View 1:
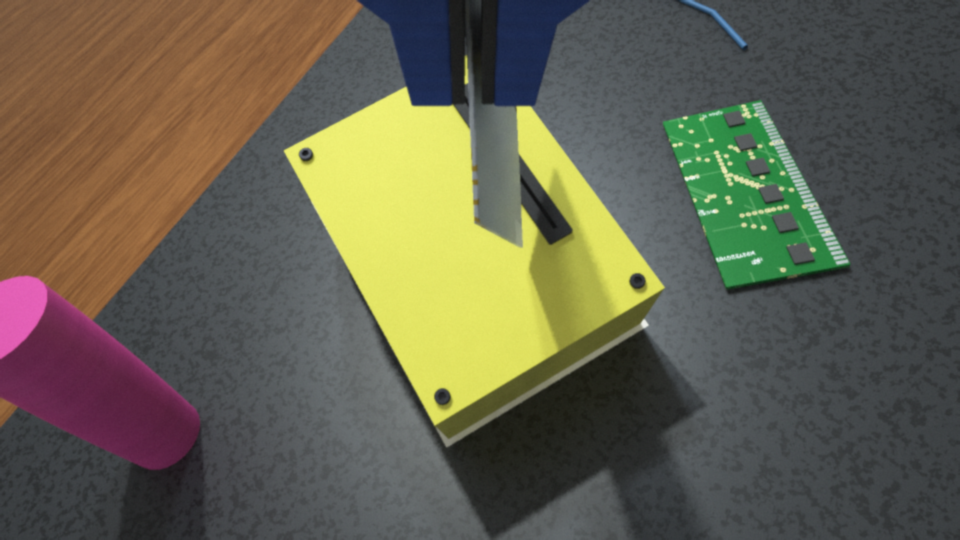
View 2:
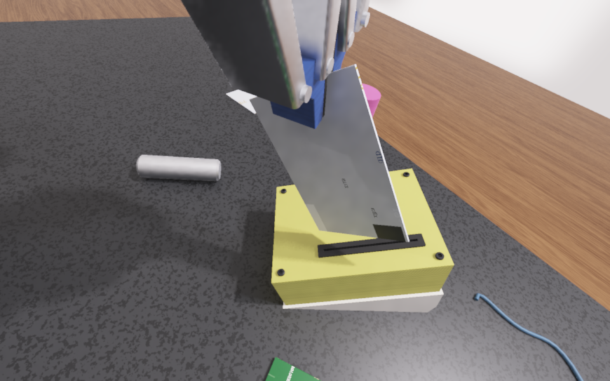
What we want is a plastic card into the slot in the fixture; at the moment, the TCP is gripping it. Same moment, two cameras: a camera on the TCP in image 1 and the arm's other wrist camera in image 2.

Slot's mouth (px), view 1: (507, 158)
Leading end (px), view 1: (517, 153)
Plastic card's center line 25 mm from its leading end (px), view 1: (508, 134)
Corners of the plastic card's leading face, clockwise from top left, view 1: (511, 64), (514, 64), (522, 243), (519, 243)
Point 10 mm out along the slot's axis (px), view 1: (506, 141)
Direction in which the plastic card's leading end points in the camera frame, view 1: [0.15, 0.01, 0.99]
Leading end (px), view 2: (359, 235)
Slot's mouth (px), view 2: (369, 245)
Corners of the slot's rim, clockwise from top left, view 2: (324, 249), (415, 238), (416, 241), (325, 251)
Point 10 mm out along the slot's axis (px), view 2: (369, 235)
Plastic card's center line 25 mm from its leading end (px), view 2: (344, 201)
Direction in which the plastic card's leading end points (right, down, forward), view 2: [0.40, 0.77, 0.50]
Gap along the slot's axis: 11.9 mm
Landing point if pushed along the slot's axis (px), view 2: (359, 246)
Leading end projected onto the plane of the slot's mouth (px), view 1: (517, 173)
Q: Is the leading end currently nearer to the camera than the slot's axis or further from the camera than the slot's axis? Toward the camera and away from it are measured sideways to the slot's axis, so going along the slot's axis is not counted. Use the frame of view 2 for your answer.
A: Nearer
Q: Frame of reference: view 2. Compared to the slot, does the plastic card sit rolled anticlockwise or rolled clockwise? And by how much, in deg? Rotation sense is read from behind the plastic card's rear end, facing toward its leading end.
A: 29.8° clockwise
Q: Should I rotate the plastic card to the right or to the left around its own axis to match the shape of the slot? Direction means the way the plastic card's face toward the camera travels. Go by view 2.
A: Right
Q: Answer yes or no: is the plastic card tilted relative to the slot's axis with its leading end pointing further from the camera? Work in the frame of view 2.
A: No
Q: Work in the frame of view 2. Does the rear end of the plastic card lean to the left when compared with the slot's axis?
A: Yes
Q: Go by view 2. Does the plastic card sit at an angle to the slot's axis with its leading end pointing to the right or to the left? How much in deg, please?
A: 16.3° right
